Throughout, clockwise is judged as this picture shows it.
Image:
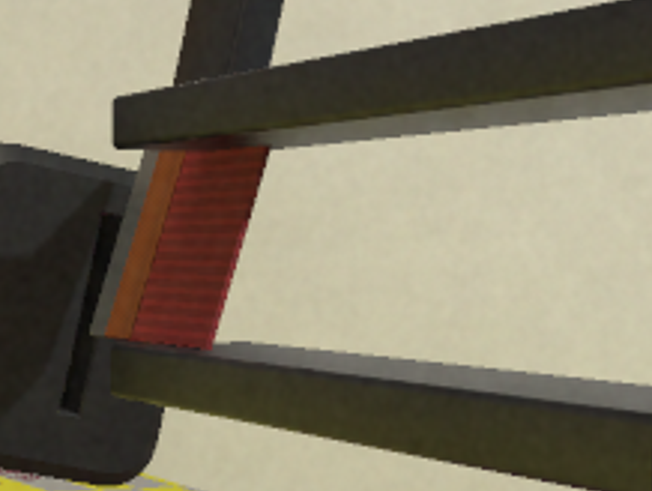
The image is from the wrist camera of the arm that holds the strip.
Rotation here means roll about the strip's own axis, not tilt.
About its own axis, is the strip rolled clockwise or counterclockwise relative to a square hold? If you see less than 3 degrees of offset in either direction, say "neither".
clockwise
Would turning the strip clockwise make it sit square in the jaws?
no
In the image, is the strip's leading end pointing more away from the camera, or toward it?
away
